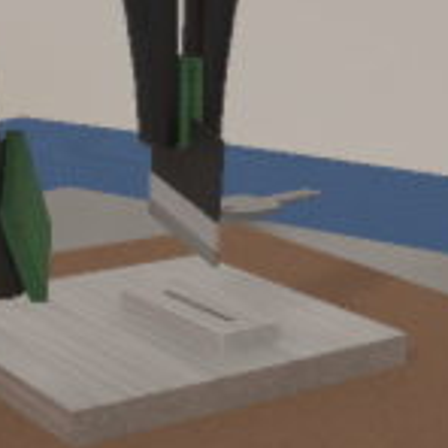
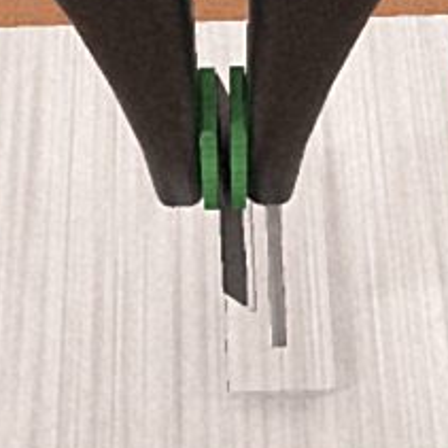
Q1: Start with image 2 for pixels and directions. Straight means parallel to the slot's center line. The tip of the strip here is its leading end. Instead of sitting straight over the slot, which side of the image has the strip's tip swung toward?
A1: Right

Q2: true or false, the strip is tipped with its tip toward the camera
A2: false

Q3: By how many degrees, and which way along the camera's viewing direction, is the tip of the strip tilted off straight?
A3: 16° away from the camera

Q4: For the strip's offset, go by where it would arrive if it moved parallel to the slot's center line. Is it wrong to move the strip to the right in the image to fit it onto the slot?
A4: No
